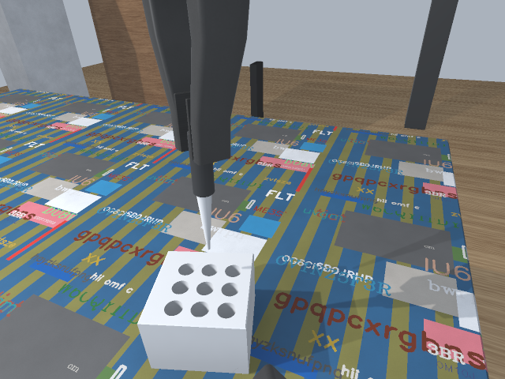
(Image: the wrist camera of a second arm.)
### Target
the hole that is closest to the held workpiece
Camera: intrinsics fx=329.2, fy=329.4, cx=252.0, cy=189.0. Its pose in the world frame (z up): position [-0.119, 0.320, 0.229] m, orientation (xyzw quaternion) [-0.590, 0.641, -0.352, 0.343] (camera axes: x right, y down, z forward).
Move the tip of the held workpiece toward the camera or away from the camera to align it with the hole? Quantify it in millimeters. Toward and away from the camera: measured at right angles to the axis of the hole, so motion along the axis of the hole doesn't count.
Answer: toward, 0.3 mm
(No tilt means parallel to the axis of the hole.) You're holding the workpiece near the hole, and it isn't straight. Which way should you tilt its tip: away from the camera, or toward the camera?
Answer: away
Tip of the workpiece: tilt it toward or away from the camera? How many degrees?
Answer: Away, 3°
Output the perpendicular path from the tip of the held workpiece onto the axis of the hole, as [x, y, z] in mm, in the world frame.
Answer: [-0.5, 1.0, 0.0]
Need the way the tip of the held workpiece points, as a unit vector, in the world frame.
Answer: [-0.05, 0.02, -1.00]
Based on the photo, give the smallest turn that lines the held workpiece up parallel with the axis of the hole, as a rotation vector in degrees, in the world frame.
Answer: [-1, -3, 0]
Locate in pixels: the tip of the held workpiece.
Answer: (208, 248)
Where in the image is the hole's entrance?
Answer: (209, 270)
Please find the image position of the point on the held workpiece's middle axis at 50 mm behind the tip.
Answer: (203, 187)
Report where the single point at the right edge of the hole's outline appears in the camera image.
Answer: (218, 268)
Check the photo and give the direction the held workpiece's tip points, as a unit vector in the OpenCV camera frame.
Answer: [0.00, 0.88, 0.47]
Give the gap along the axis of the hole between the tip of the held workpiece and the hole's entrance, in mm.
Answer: 20.4 mm
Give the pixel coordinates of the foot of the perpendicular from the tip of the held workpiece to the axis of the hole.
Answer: (207, 249)
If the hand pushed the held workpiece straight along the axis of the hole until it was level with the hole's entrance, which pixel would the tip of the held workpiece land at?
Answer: (211, 269)
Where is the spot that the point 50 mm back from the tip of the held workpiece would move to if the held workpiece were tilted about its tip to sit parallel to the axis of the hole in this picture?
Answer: (201, 189)
